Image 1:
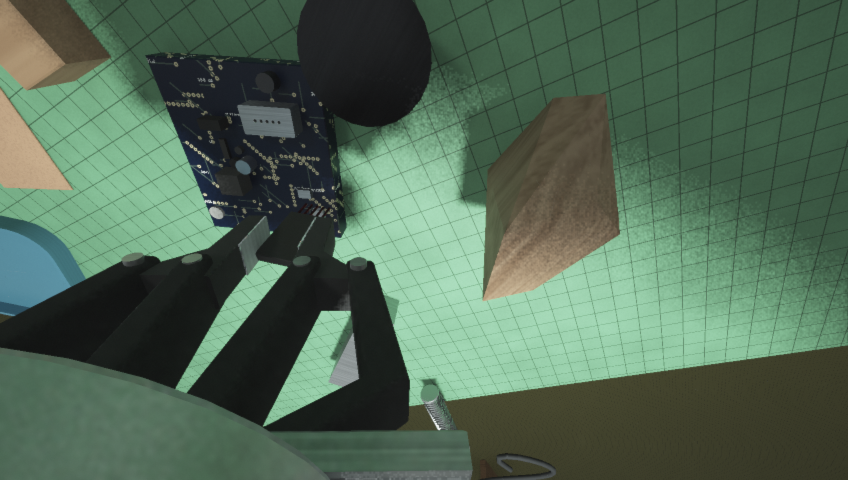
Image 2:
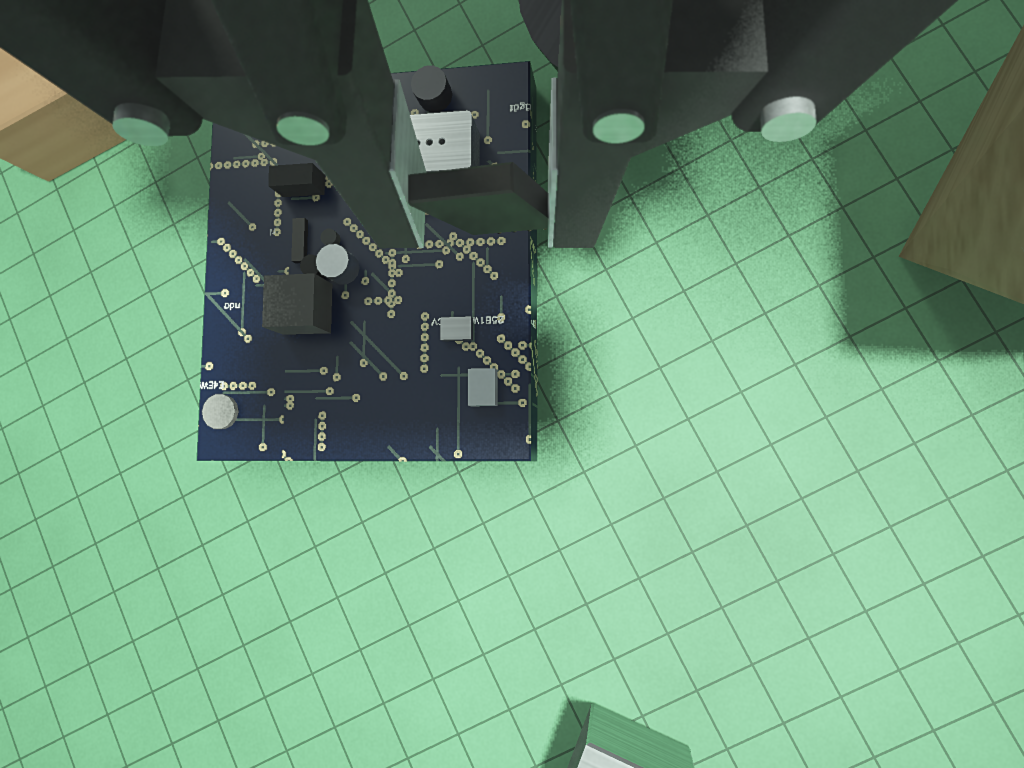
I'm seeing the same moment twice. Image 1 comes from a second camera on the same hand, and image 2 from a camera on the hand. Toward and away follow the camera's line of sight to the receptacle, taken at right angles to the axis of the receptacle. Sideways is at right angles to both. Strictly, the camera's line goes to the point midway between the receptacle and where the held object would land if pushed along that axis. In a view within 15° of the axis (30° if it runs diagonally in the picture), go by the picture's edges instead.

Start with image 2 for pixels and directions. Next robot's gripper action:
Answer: Tilt the gripped pin connector's back end 11° right and 3° to the far side, pivoting on its tip. Move the gripped pin connector 10 mm left and 35 mm to the far side. Then slide it straight in.
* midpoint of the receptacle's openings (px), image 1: [266, 121]
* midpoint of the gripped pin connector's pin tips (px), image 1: [317, 206]
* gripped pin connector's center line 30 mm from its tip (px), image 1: [275, 259]
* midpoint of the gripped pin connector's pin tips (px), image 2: [529, 228]
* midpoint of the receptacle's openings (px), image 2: [416, 142]
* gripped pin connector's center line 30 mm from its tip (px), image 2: [460, 184]
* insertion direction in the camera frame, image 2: [0.16, 0.10, 0.98]
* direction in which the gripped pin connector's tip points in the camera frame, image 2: [0.30, -0.04, 0.95]
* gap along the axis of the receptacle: 21 mm
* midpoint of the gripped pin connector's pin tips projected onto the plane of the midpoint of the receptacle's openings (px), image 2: [543, 263]
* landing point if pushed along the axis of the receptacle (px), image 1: [334, 183]
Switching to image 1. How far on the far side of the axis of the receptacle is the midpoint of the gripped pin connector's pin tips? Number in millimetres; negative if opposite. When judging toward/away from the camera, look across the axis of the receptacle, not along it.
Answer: -2
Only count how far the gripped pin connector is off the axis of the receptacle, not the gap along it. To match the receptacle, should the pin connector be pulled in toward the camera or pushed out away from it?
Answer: Pushed out
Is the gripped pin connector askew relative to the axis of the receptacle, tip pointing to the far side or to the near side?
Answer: near side
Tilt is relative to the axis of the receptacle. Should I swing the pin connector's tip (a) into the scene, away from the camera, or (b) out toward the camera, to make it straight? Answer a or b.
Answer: a
